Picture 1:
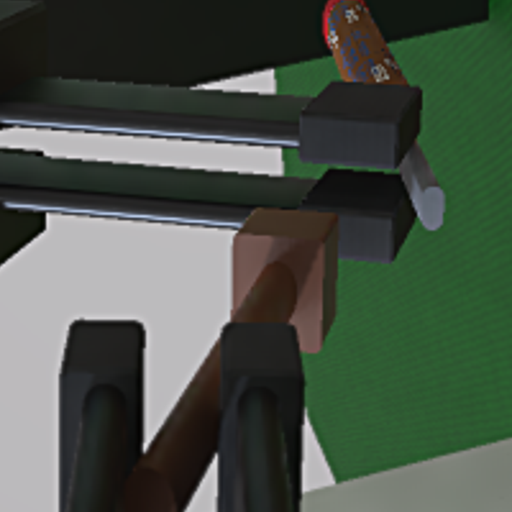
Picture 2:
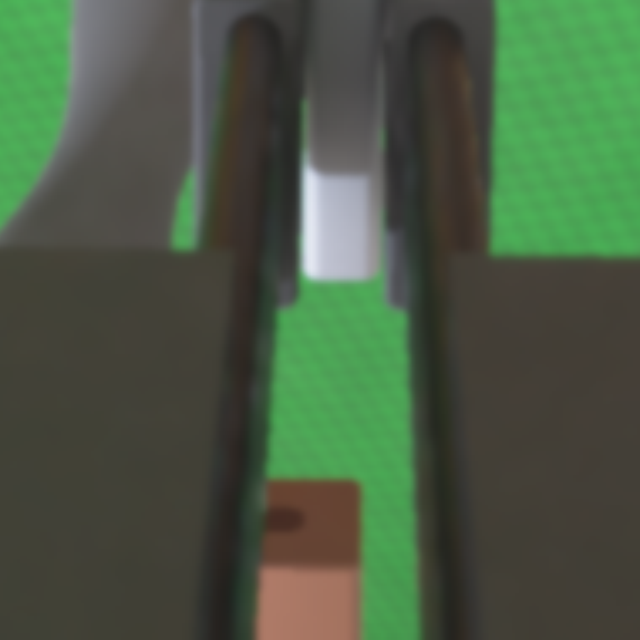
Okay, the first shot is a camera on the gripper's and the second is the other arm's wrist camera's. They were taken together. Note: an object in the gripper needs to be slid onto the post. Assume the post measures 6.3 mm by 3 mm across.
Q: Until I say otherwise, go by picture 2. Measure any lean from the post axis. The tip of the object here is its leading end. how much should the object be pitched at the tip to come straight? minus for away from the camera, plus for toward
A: +12°
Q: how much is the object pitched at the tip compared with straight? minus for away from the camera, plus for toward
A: -12°
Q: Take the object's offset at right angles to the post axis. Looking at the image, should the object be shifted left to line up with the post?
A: No
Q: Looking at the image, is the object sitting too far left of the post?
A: Yes
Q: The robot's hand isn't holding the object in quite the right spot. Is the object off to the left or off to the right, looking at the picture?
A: It's off to the left.
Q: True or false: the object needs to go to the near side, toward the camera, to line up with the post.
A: False
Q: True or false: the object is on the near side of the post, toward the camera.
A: True
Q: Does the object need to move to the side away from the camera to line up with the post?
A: Yes
